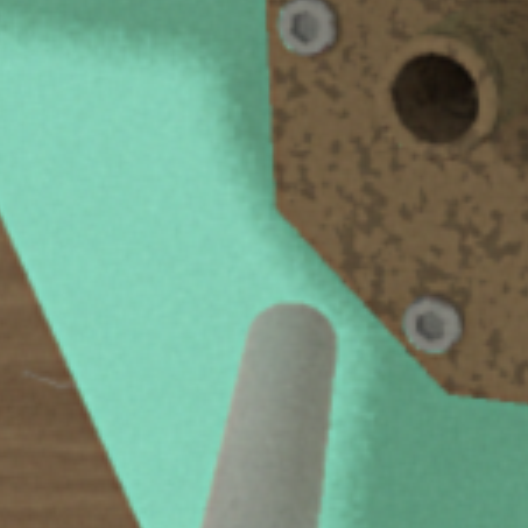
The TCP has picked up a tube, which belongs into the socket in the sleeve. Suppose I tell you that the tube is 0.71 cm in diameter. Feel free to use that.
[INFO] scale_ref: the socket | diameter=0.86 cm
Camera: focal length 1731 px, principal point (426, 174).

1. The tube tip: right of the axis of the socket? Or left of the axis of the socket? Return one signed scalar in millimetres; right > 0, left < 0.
0.0
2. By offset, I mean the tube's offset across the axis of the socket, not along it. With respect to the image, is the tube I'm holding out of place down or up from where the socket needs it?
down
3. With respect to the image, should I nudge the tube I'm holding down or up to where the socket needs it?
up
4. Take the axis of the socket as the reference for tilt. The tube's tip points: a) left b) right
a
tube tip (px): (291, 344)
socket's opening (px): (433, 99)
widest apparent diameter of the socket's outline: 93 px
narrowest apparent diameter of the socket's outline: 85 px
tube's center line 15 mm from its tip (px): (277, 430)
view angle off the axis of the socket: 24°
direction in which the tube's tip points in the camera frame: [-0.01, -0.29, 0.96]
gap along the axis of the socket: 32.6 mm
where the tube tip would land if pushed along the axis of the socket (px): (433, 220)
